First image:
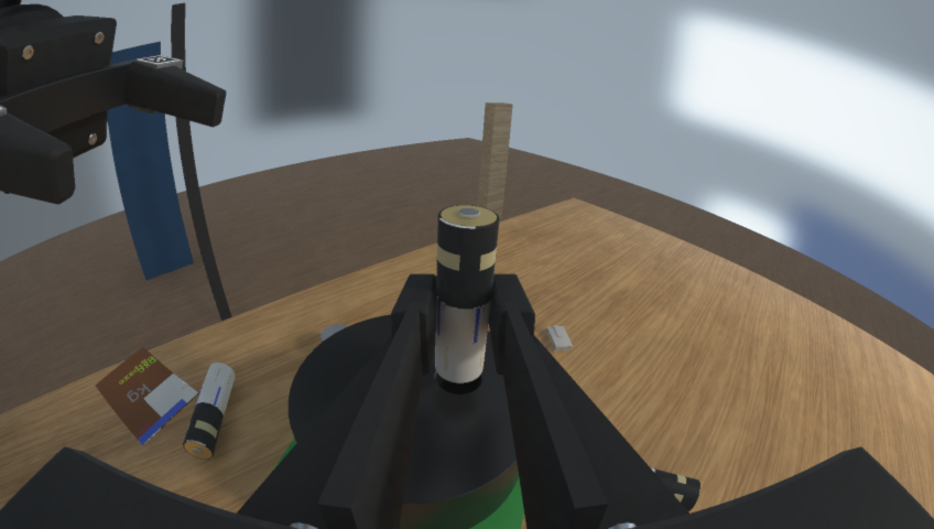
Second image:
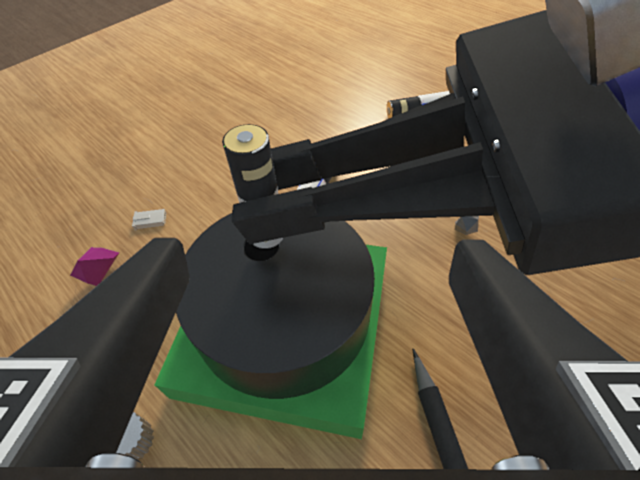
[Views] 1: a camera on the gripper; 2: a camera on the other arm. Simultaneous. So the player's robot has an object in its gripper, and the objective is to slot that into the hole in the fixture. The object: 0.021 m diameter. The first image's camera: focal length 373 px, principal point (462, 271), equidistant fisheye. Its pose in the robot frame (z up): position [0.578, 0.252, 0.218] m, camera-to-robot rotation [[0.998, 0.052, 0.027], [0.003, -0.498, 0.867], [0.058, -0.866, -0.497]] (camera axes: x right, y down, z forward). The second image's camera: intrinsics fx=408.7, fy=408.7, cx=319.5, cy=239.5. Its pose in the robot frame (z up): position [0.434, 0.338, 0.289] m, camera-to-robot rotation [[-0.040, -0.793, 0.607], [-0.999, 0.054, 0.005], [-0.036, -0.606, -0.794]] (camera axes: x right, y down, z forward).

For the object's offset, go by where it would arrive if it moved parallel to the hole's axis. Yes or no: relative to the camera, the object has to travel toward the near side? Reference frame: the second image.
No

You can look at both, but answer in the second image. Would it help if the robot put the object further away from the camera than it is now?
Yes
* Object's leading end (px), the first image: (459, 366)
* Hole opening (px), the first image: (458, 376)
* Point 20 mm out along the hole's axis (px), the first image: (461, 344)
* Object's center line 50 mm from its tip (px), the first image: (465, 266)
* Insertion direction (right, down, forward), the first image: [-0.06, 0.87, 0.50]
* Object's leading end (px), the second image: (266, 233)
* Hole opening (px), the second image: (261, 245)
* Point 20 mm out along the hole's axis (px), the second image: (256, 225)
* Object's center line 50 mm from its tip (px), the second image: (252, 171)
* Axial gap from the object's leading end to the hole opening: 11.9 mm
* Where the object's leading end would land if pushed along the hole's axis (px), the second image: (269, 246)
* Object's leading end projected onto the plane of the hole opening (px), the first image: (457, 384)
